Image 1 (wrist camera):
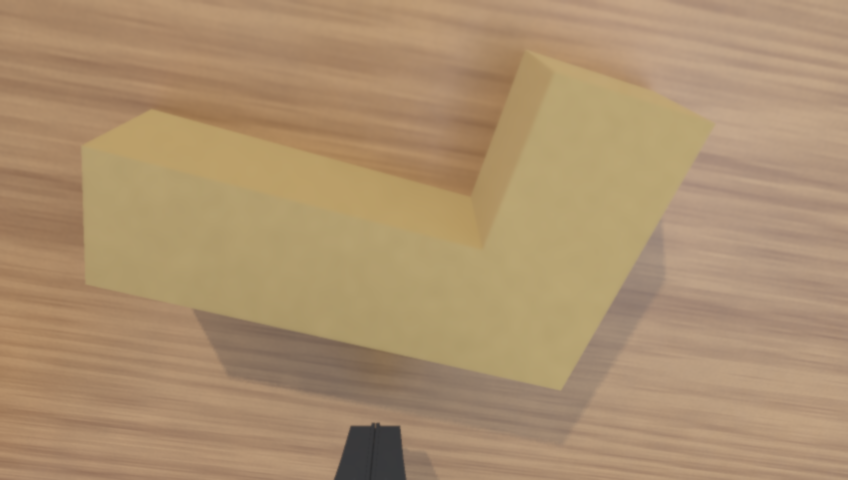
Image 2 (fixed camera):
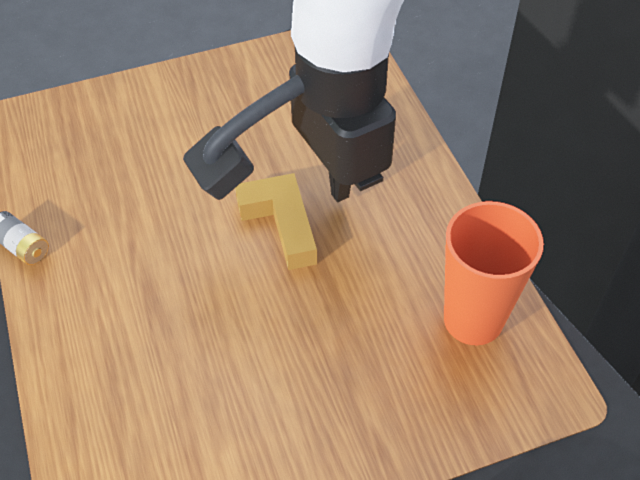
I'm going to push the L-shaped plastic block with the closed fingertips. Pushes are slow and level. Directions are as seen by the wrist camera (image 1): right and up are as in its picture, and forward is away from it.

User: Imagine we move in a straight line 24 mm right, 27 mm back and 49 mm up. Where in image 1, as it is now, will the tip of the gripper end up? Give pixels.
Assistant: (497, 228)

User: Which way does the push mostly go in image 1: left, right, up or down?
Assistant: up

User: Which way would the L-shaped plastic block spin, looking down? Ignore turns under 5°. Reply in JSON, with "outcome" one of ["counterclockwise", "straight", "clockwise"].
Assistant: {"outcome": "counterclockwise"}

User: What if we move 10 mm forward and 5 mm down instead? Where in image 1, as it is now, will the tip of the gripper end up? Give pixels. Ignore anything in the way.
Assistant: (380, 441)
